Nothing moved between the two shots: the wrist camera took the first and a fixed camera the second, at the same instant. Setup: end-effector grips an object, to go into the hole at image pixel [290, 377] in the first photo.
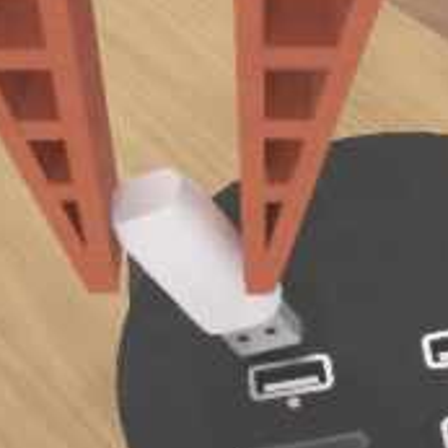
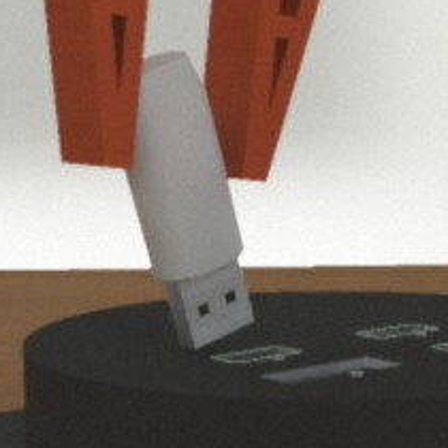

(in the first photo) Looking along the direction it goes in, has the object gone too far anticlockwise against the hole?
No
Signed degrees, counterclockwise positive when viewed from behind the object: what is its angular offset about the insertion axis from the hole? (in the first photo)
-7
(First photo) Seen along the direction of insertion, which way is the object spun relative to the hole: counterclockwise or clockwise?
It's spun clockwise.
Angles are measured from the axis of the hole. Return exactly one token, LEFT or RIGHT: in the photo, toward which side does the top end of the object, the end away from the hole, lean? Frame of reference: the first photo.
LEFT
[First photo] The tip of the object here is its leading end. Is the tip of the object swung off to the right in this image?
Yes.
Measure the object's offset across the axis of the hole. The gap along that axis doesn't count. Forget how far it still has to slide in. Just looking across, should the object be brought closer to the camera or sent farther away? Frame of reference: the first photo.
closer
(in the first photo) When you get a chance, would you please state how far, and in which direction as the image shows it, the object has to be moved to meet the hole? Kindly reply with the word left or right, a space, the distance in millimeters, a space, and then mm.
right 1.5 mm
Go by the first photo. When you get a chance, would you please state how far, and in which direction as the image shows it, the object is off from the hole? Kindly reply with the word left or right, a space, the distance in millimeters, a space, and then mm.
left 1.5 mm
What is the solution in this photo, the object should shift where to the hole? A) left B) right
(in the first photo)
B
